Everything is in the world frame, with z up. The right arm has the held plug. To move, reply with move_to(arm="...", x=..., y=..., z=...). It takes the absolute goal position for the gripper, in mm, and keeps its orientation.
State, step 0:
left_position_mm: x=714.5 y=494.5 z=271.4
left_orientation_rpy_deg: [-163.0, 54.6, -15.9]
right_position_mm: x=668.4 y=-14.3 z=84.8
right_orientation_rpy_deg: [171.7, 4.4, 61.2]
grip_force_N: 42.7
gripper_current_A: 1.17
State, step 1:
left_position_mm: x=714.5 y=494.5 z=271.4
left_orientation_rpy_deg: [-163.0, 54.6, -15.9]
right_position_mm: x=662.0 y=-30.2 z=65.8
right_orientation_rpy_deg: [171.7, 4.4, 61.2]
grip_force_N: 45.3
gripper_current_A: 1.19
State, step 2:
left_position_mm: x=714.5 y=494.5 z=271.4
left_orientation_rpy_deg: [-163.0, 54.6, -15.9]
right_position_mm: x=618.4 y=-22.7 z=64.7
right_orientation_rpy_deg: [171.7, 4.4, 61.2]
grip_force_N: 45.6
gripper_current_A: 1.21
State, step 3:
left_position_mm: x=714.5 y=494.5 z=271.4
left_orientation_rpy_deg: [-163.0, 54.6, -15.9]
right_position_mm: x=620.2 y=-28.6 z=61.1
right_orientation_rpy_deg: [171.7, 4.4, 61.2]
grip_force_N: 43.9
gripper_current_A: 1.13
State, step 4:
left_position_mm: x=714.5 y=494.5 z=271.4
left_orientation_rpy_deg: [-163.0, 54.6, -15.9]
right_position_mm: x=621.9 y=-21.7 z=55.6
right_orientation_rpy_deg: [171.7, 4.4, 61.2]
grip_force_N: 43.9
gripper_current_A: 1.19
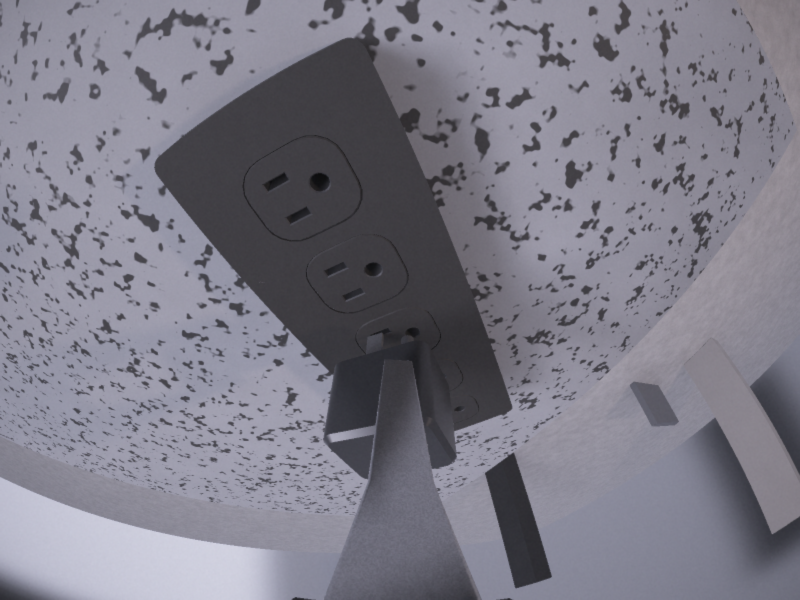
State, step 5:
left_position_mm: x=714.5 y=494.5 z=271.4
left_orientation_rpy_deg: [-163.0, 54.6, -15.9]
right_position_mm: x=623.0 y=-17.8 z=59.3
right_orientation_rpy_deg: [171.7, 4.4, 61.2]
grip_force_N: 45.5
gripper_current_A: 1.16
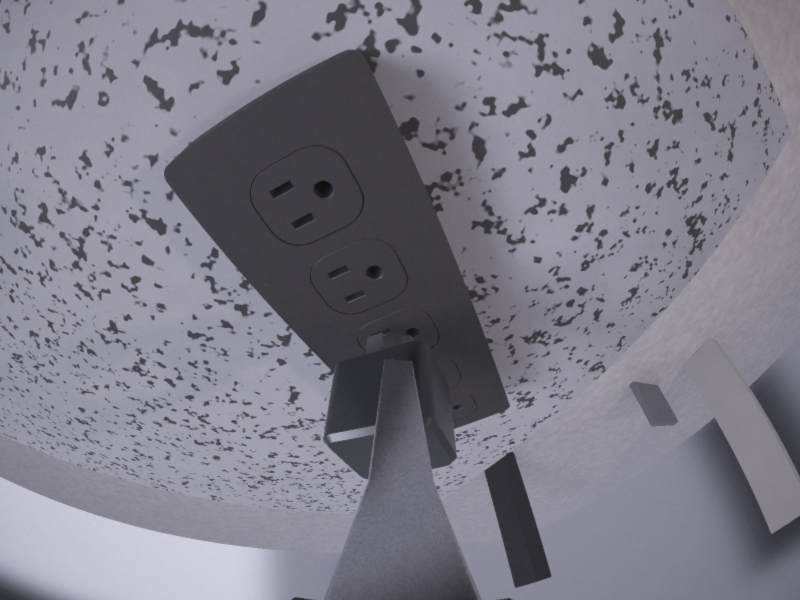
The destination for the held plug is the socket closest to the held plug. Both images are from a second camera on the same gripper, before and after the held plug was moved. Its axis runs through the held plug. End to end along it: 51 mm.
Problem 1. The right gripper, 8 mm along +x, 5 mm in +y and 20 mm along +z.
move_to(arm="right", x=631.0, y=-12.8, z=79.3)
